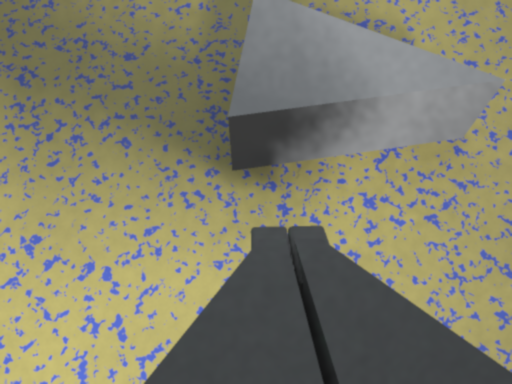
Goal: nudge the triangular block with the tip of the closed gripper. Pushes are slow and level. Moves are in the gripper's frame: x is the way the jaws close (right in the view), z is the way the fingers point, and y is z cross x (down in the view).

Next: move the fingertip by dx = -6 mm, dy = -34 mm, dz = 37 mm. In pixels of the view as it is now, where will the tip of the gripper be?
[259, 84]

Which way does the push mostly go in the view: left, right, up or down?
up

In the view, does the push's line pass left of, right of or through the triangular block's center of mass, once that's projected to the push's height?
Left of it

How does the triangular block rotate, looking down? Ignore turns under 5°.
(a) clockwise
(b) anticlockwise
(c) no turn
a
